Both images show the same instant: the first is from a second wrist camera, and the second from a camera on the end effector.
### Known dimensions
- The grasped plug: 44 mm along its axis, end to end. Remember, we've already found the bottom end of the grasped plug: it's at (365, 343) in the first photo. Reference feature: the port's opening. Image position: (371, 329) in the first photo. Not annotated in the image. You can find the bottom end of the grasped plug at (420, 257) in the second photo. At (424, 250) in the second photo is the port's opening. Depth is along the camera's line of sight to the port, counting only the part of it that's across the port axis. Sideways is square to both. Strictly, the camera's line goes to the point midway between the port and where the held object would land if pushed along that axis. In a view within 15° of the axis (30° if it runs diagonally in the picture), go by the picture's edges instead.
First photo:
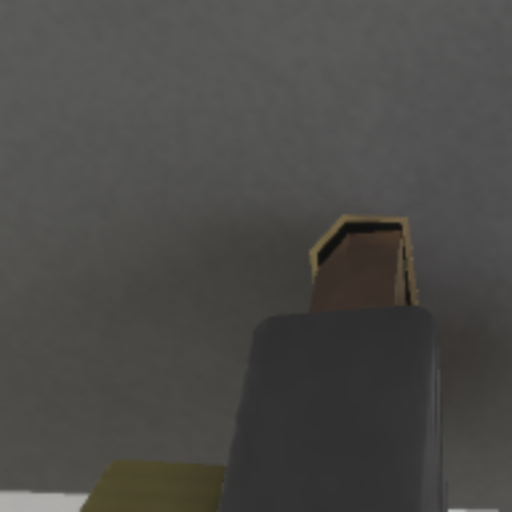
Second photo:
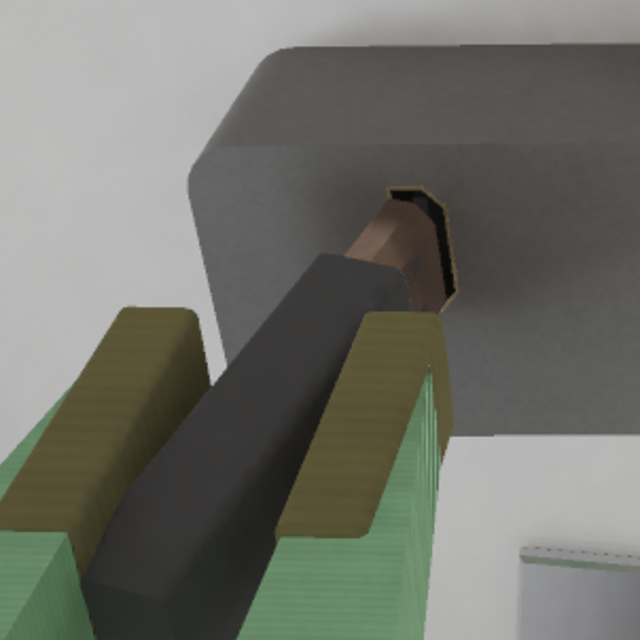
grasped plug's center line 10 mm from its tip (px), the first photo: (352, 449)
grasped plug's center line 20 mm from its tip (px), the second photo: (309, 410)
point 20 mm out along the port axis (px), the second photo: (368, 394)
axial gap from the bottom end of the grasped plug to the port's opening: 1.2 mm
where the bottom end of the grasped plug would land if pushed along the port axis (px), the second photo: (423, 250)
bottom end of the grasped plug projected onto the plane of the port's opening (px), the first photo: (372, 330)
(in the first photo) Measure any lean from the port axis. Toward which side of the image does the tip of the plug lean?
Left
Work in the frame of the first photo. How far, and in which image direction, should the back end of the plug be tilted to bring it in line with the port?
11° to the left
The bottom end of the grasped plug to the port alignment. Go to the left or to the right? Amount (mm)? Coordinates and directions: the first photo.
0.1 mm left
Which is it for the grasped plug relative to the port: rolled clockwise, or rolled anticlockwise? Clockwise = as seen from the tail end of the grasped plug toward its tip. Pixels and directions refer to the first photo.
clockwise
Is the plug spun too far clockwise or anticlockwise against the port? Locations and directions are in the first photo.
clockwise
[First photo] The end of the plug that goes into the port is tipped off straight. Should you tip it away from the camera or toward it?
toward
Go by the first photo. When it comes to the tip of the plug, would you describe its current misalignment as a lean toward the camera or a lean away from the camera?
Away
